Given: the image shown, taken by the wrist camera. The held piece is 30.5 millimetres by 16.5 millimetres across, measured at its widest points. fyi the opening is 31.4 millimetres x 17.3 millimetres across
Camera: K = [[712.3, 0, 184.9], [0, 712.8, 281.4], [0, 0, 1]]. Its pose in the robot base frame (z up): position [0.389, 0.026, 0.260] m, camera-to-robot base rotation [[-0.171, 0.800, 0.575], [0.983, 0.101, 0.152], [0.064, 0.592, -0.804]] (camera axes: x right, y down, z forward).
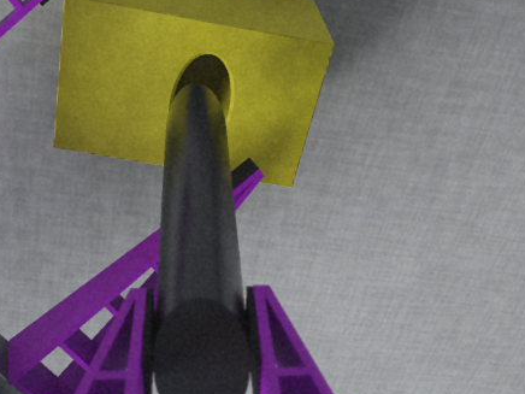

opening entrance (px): (201, 106)
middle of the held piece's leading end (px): (196, 138)
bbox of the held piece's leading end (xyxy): [165, 84, 226, 187]
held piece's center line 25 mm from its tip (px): (197, 182)
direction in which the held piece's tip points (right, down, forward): [0.00, -0.59, 0.80]
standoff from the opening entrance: 28 mm
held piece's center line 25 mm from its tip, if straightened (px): (194, 181)
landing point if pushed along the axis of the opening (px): (197, 99)
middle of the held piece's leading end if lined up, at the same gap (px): (200, 145)
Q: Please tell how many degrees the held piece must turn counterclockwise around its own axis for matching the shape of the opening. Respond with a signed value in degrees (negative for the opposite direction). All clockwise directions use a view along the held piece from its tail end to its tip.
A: -12
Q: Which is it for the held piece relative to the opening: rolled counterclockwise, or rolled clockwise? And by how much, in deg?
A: 12 degrees counterclockwise
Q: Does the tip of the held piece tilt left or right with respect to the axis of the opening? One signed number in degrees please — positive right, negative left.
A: -1
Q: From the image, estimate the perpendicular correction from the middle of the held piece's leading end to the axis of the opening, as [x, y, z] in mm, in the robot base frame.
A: [1.9, 1.5, 0.1]
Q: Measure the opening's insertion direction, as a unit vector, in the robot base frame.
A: [0.00, 0.09, -1.00]
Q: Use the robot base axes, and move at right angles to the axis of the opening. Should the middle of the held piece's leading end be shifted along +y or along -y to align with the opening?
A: +y
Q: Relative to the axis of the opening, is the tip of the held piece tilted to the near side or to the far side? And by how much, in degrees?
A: 1 degree to the near side
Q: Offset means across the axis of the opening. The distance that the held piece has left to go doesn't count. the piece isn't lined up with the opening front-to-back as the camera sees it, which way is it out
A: forward, toward the camera
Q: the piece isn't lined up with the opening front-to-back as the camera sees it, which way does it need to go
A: back, away from the camera
